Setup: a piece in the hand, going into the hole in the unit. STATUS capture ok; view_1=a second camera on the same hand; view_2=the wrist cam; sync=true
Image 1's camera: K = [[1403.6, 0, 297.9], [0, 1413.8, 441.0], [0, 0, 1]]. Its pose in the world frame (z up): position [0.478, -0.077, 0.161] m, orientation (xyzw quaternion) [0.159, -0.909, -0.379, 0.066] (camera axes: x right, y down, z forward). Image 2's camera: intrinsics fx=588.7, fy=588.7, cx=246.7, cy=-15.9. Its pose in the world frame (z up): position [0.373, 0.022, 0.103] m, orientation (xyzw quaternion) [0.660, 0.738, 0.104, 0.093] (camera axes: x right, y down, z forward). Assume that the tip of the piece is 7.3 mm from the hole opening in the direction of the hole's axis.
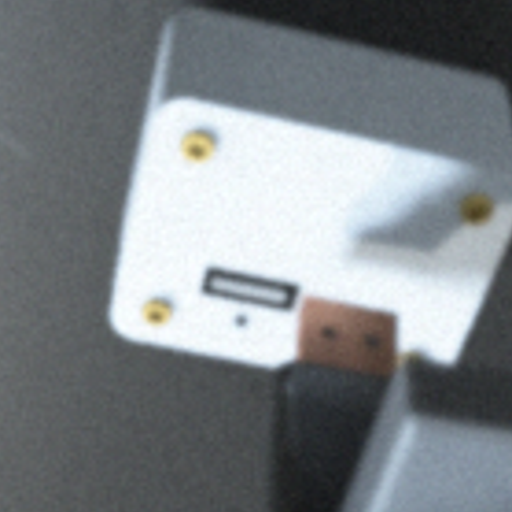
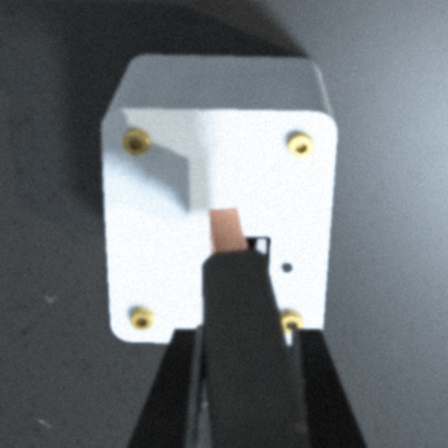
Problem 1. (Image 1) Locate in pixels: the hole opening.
x=250, y=289
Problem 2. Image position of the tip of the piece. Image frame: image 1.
x=347, y=313
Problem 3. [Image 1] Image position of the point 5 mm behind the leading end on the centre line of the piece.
x=346, y=344
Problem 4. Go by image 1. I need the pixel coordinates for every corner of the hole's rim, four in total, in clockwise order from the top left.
x=206, y=263, x=302, y=283, x=292, y=313, x=198, y=294
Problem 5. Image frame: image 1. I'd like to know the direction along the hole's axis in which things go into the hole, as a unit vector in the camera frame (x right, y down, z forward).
[0.00, -0.71, 0.70]
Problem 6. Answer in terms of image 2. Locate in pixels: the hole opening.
x=255, y=266
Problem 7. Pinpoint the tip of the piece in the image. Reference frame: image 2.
x=223, y=240
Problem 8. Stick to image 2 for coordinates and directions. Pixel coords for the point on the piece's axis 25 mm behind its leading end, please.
x=249, y=397
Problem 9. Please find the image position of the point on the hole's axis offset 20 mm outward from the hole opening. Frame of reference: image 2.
x=257, y=375
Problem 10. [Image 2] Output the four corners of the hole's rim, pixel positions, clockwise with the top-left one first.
x=241, y=234, x=271, y=235, x=269, y=296, x=240, y=296
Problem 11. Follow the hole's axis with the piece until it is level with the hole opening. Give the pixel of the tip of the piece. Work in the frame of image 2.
x=225, y=209
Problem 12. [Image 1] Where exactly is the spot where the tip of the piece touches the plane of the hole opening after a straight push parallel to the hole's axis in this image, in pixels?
x=346, y=275
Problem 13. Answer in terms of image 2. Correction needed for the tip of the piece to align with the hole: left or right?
Right
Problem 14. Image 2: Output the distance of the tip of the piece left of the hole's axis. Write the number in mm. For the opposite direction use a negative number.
+5.2
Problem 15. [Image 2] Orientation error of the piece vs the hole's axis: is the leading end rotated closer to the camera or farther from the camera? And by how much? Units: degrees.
Closer, 0.6 deg
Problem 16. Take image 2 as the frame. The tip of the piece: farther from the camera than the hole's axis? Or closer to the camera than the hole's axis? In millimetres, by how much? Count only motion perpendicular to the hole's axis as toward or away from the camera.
Closer, 11.3 mm
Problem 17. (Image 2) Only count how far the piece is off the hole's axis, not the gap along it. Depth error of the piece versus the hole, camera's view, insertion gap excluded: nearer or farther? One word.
nearer
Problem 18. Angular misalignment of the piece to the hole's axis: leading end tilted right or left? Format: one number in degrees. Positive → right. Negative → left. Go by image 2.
-8.7
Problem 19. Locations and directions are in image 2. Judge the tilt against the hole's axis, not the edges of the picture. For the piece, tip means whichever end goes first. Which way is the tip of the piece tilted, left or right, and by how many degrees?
Left, 8.7 degrees
